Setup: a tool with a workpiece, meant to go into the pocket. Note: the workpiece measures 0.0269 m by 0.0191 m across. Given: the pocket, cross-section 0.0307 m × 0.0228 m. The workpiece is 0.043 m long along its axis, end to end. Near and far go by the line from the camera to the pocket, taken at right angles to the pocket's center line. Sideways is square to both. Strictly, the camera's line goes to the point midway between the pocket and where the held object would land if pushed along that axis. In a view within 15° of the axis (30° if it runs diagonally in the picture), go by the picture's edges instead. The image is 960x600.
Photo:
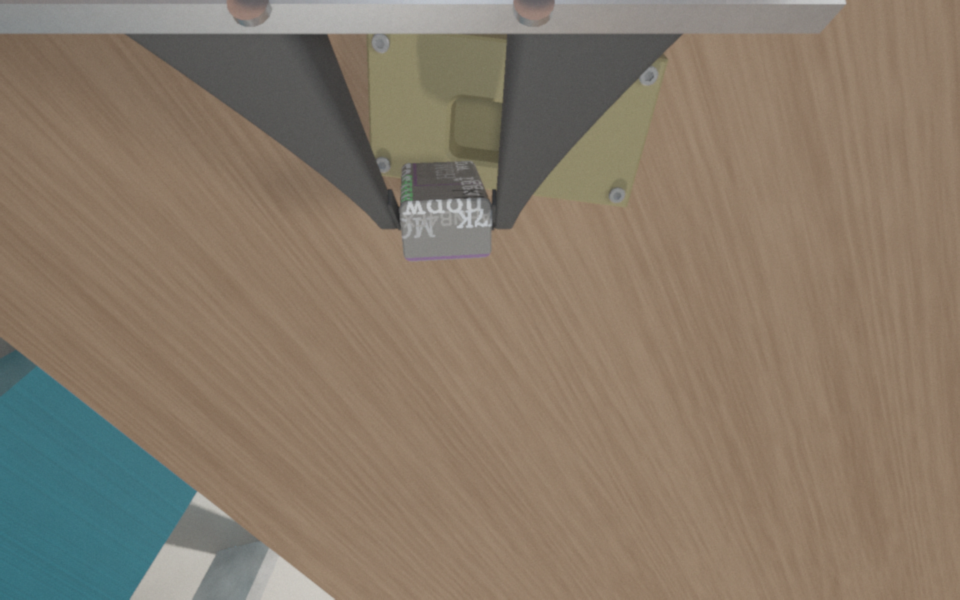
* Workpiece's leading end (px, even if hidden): (439, 187)
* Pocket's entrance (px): (489, 133)
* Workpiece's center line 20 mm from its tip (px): (442, 205)
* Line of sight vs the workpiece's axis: 17 deg
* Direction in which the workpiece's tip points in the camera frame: [-0.12, -0.49, 0.87]
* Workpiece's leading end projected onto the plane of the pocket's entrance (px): (446, 171)

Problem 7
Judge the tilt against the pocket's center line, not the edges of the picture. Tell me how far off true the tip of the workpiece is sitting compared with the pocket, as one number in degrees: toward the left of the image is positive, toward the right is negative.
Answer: 10°

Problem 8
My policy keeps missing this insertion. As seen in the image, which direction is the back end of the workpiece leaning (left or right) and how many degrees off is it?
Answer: Right, 10 degrees

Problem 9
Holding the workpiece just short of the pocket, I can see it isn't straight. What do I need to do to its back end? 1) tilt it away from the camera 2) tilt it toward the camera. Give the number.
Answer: 1

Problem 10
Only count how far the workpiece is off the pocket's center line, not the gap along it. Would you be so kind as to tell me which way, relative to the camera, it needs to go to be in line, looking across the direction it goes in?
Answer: Toward the camera

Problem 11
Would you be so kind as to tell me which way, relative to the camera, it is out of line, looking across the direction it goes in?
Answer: Away from the camera

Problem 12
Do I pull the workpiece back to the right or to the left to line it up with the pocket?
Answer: right

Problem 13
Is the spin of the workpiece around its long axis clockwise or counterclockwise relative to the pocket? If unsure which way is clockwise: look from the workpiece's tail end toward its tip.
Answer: Counterclockwise
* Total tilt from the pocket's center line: 14 deg
